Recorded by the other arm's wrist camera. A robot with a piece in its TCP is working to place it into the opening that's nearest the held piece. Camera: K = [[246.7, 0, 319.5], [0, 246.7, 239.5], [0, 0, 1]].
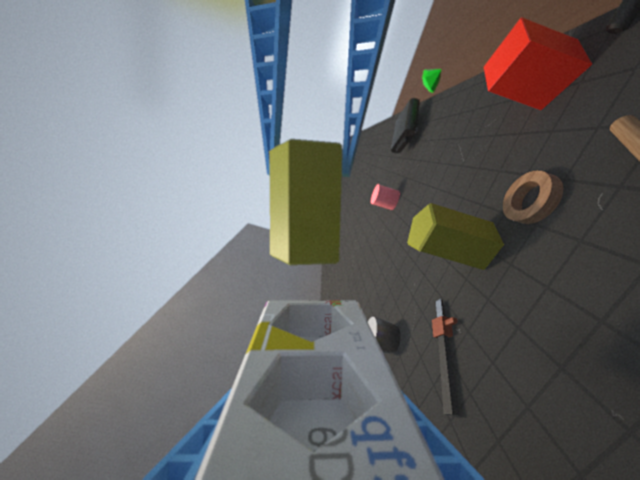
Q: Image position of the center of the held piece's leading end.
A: [307, 258]
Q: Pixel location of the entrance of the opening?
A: [311, 317]
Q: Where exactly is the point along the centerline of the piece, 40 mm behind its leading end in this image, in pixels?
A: [309, 163]
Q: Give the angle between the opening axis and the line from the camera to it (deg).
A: 63.1°
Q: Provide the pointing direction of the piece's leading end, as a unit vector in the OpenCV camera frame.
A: [-0.02, 0.99, 0.13]
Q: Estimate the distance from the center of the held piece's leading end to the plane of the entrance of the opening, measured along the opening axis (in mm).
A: 26.5 mm
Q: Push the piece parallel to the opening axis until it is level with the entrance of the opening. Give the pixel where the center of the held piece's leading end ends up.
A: [307, 315]
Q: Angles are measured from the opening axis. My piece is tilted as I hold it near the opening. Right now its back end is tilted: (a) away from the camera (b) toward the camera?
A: a
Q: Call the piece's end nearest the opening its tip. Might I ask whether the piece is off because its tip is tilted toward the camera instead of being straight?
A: Yes
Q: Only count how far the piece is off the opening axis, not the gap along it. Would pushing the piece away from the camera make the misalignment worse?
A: Yes
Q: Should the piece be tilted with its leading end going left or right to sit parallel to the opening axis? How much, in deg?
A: Left, 0.1°
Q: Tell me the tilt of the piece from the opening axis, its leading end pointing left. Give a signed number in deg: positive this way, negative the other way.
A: -0.1
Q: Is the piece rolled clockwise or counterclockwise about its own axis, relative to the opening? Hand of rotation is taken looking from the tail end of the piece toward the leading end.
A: Clockwise
